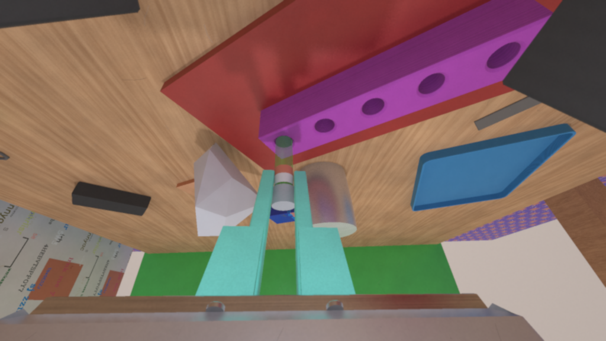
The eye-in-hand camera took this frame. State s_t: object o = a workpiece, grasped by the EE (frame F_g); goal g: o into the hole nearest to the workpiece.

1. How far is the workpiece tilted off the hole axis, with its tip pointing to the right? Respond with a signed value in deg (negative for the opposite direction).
0
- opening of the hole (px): (283, 143)
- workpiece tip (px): (284, 140)
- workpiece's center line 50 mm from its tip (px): (283, 196)
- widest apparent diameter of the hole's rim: 19 px
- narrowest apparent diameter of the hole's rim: 12 px
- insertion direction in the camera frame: [-0.04, -0.84, 0.54]
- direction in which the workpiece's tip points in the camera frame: [-0.04, -0.84, 0.54]
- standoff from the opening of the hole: 0.7 mm
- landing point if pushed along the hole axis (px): (284, 139)
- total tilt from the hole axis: 0°
